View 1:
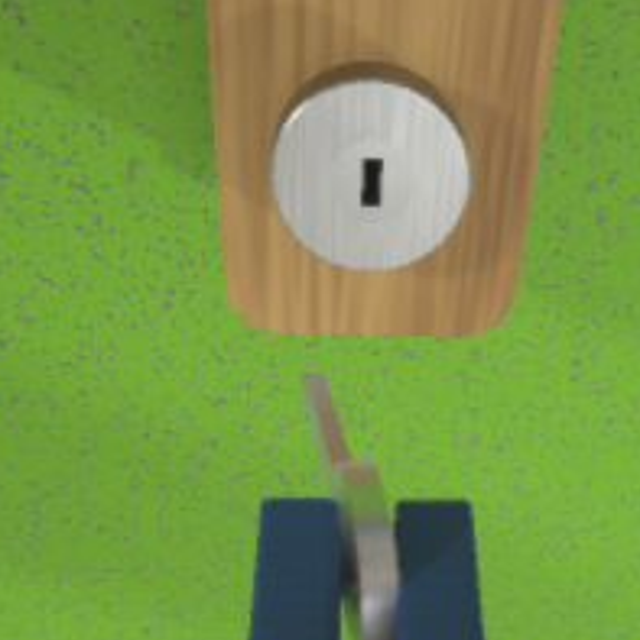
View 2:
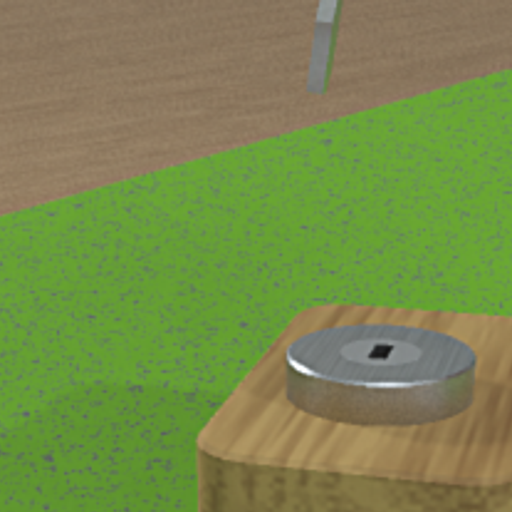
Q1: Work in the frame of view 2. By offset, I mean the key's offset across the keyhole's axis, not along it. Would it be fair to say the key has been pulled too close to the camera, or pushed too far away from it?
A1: pulled
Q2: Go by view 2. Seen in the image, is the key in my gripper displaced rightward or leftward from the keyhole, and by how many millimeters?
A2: Leftward, 10.7 mm
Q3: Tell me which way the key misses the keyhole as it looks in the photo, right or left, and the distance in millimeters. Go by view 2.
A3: Left, 10.7 millimeters
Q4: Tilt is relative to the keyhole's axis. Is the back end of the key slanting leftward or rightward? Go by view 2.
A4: It slants rightward.
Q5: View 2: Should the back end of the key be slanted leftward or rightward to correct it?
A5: It should be slanted leftward.
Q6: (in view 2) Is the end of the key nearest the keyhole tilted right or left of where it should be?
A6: left
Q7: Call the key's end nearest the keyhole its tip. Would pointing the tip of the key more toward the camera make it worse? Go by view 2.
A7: Yes
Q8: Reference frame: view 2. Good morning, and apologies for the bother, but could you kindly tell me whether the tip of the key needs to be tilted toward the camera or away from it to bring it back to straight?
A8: Away
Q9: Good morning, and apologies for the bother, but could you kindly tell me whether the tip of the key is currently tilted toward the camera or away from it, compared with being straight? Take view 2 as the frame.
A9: Toward
